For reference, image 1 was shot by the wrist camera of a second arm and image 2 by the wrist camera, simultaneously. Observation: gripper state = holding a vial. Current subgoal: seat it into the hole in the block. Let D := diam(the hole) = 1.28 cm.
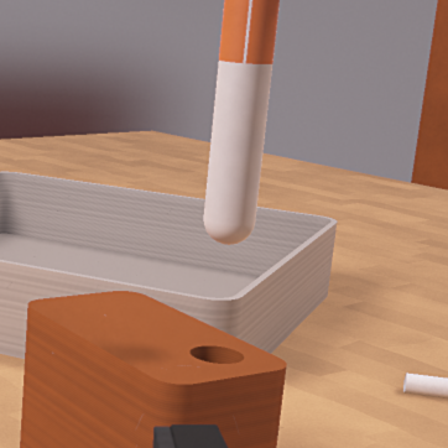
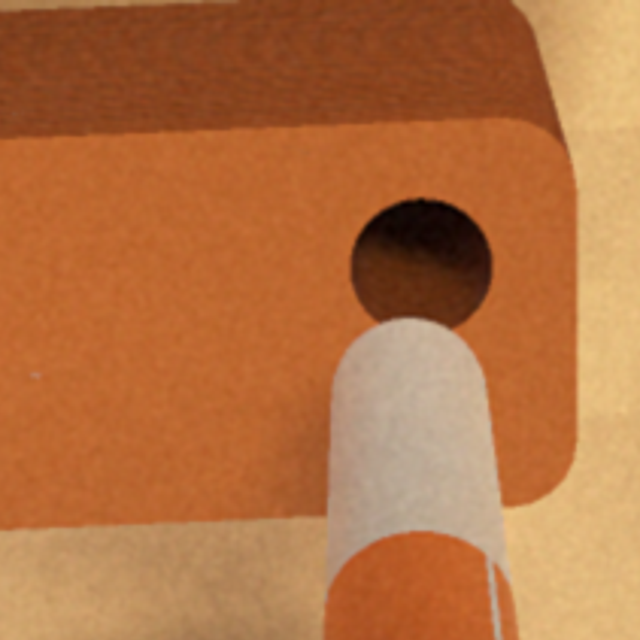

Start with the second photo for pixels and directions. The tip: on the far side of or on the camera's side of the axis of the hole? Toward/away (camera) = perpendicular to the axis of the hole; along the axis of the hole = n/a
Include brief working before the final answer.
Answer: The second photo: tip at (407,369), hole at (421,268)
The first photo: tip at (226,243), hole at (216,354)
Let g be the gap along the axis, d the offset away from the second photo's camera, and s the offset to the right in the second photo
s ≈ -1.6 mm
In the second photo it looks 7.6 mm out along the axis: 0.32 g + 0.95 d + 0.01 s = 7.6
In the first photo it looks 25.7 mm out along the axis: 0.95 g - 0.21 d - 0.24 s = 25.7
Solving: g = 26.5 mm, d = -0.9 mm
Final answer: Camera's side
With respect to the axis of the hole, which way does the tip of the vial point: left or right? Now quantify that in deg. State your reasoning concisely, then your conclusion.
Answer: Tip at (407,369)
30 mm back along its center line: (415,537)
If it were straight, that would be at (415,537)
The difference has a component of 0.0 px right
At about 15.15 px/mm, that's 0.0 / 15.15 = 0.0 mm
Its rear end leans asin(0.0 / 30) = 0° that way
Final answer: 0°
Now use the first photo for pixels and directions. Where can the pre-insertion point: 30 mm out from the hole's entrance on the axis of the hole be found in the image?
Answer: (229,230)
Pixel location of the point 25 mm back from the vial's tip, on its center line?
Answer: (238,135)
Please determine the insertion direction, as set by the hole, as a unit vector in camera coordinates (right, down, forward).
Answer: [-0.05, 0.96, 0.26]
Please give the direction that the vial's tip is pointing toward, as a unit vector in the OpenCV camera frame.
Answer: [-0.05, 0.96, 0.26]
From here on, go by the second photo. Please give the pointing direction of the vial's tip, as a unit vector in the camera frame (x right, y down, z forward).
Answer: [-0.03, -0.51, 0.86]
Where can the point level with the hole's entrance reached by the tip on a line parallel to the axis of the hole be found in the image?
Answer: (402,258)
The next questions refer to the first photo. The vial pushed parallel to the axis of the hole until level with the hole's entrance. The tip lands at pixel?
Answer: (215,351)
